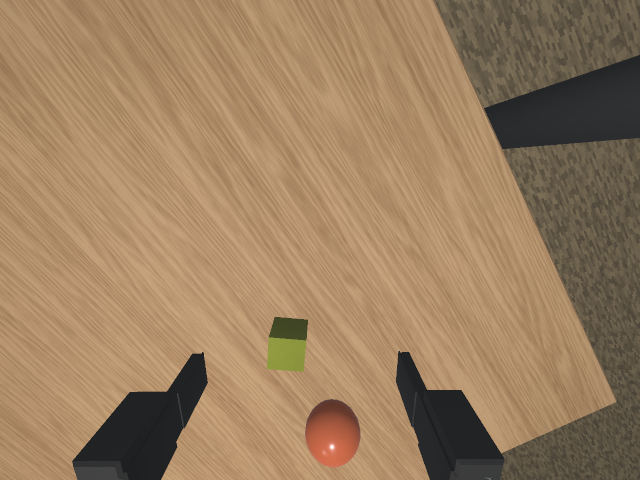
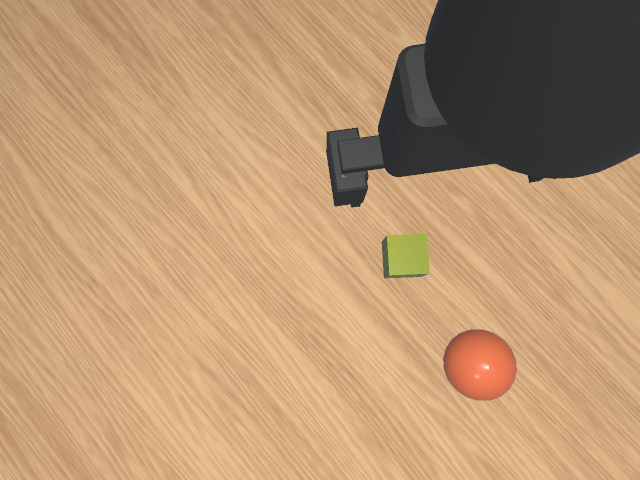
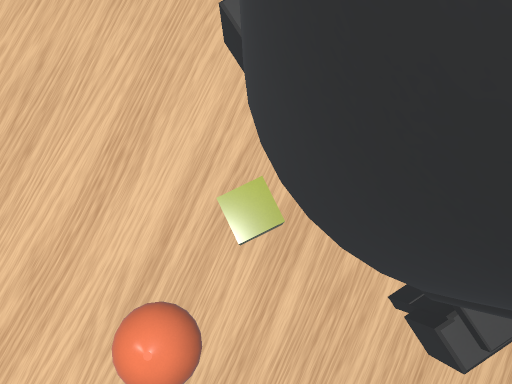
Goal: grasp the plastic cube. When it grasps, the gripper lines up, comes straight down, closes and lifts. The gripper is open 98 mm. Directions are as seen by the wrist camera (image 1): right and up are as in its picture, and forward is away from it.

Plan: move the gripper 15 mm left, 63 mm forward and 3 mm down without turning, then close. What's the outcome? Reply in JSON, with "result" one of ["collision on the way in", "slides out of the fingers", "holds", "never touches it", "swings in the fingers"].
{"result": "holds"}
